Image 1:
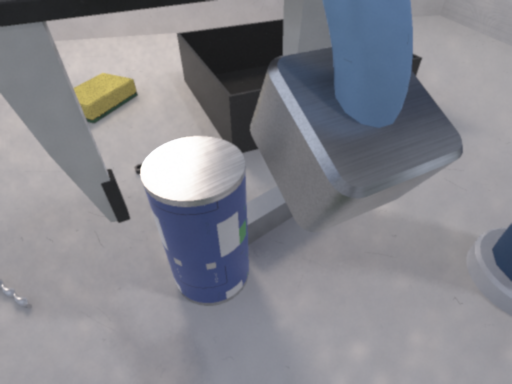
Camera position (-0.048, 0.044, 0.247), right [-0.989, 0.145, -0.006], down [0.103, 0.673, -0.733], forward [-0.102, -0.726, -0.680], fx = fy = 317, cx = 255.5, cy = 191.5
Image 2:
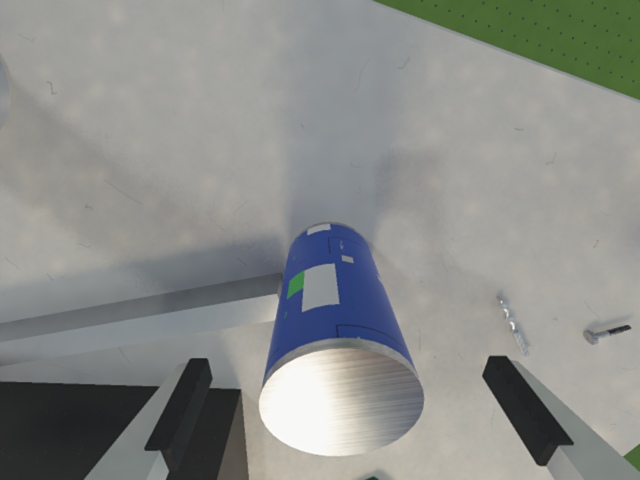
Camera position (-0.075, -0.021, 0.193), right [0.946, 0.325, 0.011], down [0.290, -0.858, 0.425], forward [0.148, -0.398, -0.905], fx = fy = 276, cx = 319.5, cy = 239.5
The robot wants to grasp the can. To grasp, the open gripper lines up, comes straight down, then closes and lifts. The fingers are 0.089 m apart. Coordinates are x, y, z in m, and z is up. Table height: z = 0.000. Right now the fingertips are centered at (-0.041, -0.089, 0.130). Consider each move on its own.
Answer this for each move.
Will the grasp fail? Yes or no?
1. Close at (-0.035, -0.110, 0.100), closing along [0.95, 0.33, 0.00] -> No
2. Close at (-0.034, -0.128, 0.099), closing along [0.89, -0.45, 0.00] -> No
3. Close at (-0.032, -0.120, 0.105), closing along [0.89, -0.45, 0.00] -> No
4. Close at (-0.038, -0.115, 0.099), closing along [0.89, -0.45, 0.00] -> No
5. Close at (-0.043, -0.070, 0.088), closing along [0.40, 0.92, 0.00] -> Yes
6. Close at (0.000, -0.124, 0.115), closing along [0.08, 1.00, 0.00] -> Yes
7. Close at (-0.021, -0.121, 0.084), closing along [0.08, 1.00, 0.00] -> No
